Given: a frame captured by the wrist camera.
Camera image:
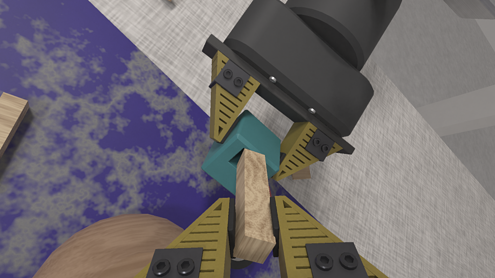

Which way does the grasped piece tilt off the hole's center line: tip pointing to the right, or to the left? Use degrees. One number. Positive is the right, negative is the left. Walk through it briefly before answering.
Tip at (250, 160)
50 mm back along its center line: (253, 222)
If it were straight, that would be at (237, 220)
The difference has a component of 15.8 px to the right
At about 2.24 px/mm, that's 15.8 / 2.24 = 7.1 mm
Its back end leans asin(7.1 / 50) = 8° that way, so its tip points to the left
Answer: -8

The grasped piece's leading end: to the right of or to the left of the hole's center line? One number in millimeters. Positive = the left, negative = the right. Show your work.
Tip at (250, 160), hole at (244, 162)
Gap along the axis ≈ 1.3 mm
Pushed straight in, it lands at (250, 159)
Its miss has a component of 5.4 px to the right
Scale that way ≈ 1.63 px/mm
Offset = 5.4 / 1.63 = 3.3 mm
Answer: -3.3

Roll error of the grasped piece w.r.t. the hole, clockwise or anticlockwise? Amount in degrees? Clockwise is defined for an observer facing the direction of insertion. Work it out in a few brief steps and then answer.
Across its tip, its midline runs from (240, 157) to (260, 163)
Matched to the hole, that would run from (242, 154) to (258, 166)
So it's rolled about 21° anticlockwise
Answer: anticlockwise, 21 deg

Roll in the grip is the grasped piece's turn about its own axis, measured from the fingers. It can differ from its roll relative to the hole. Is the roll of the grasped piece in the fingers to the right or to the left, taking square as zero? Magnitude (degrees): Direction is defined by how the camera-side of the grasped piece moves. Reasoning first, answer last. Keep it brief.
Across its tip, its midline runs from (240, 157) to (260, 163)
Square in the fingers, that would run from (239, 160) to (261, 159)
So it's rolled about 24° to the right
Answer: right, 24 deg

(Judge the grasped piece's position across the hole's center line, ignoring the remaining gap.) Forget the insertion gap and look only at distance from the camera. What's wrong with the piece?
Too close to the camera.

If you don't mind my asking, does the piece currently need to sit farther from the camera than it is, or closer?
farther

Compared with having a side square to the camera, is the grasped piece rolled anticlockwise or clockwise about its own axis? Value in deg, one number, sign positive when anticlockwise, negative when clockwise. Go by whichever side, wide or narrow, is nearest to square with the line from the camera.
-24

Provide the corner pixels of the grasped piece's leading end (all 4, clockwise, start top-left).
(244, 148), (264, 155), (256, 171), (236, 165)

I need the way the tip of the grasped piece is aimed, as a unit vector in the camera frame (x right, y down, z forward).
[-0.01, -0.49, 0.87]

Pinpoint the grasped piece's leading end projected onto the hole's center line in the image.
(244, 163)

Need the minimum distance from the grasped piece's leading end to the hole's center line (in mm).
4.9 mm
